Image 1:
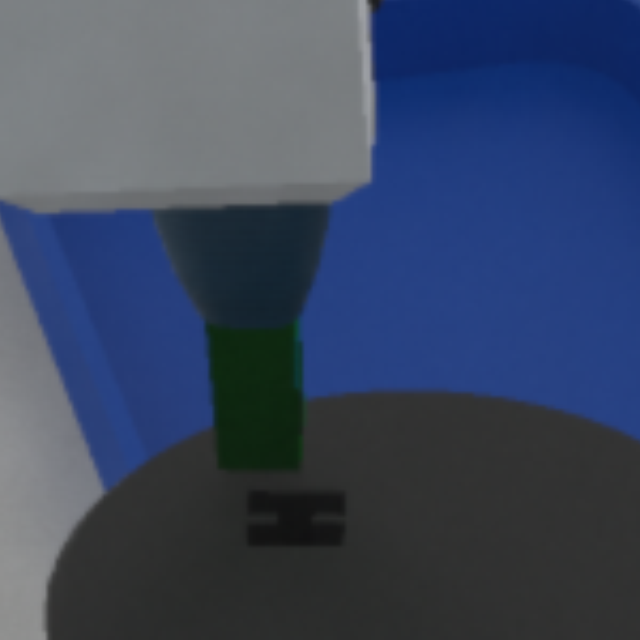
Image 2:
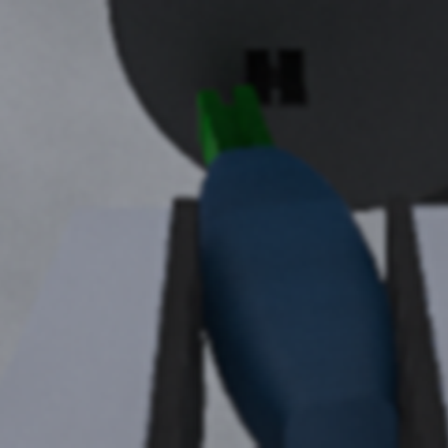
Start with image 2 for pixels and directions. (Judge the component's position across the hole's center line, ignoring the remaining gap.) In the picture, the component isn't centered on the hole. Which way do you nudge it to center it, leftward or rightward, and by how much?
Rightward, 3.8 mm
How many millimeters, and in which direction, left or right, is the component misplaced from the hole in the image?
3.8 mm, left
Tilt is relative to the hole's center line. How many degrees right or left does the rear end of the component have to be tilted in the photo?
12° left.
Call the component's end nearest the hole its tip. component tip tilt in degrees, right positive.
-12
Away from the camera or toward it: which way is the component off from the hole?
away
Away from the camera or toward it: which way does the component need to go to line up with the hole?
toward
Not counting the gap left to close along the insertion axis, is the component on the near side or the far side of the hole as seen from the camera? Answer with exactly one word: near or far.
far
